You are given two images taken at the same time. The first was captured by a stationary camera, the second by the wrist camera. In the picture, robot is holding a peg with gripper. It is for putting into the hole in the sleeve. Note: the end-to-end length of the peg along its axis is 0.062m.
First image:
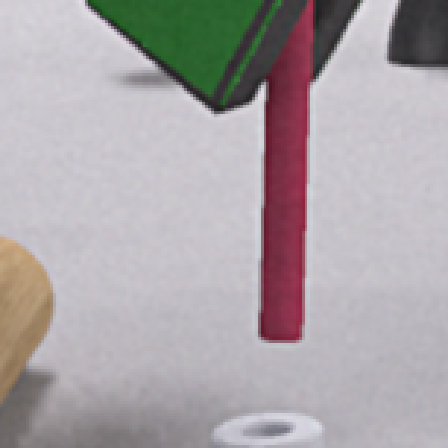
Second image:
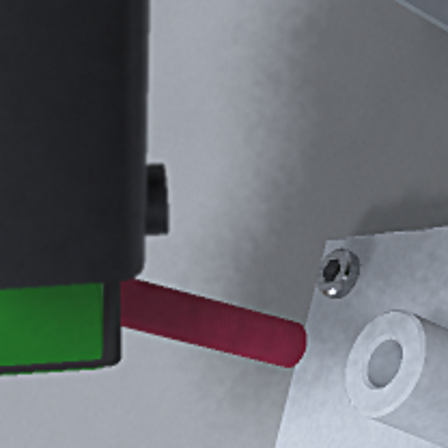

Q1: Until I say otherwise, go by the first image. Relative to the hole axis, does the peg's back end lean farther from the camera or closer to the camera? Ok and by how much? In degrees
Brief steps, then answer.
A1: If it were straight, the peg would be seen about 74° from end-on
It's seen about 78° from end-on
Its back end leans 78 - 74 = 4° farther from the camera, so its leading end points closer to the camera
=> 4° farther
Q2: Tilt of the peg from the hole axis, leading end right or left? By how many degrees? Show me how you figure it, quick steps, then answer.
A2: Leading end at (280, 338)
30 mm back along its center line: (289, 48)
If it were straight, that would be at (259, 51)
The difference has a component of 30.3 px right
At about 9.93 px/mm, that's 30.3 / 9.93 = 3.1 mm
Its back end leans asin(3.1 / 30) = 6° that way, so its leading end points left
=> 6° left
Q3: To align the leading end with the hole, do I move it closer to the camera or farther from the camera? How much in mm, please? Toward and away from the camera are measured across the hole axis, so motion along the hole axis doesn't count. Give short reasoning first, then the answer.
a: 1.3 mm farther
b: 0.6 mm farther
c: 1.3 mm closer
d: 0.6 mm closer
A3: The first image: leading end at (280, 338), hole at (266, 428)
The second image: leading end at (293, 345), hole at (381, 361)
Let g be the gap along the axis, d the offset away from the first image's camera, and s the offset to the right in the first image
s ≈ 2.1 mm
In the first image it looks 9.1 mm out along the axis: 0.95 g + 0.31 d = 9.1
In the second image it looks 8.8 mm out along the axis: 0.78 g - 0.62 d + 0.08 s = 8.8
Solving: g = 10.0 mm, d = -1.3 mm
=> a
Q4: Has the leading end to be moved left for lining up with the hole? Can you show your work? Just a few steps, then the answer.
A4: Leading end at (280, 338), hole at (266, 428)
Gap along the axis ≈ 10.0 mm
Pushed straight in, it lands at (287, 431)
Its miss has a component of 20.2 px right
Scale that way ≈ 9.57 px/mm
Offset = 20.2 / 9.57 = 2.1 mm
=> yes
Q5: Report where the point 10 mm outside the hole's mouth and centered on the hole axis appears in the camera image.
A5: (259, 337)
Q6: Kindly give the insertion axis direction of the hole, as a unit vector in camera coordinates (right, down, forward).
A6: [0.07, 0.97, 0.22]
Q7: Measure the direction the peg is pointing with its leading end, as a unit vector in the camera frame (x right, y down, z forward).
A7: [-0.03, 0.99, 0.16]
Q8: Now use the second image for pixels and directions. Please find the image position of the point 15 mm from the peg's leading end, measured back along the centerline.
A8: (173, 314)
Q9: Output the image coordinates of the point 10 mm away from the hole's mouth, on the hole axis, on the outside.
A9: (309, 331)
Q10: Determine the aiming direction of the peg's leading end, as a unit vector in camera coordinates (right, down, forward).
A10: [0.83, 0.20, 0.51]
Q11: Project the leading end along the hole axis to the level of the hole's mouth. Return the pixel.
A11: (365, 375)
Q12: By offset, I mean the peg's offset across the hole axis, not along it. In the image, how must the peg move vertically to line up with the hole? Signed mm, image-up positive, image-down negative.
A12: +1.9 mm
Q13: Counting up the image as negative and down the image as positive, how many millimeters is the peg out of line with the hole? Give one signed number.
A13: +1.9 mm
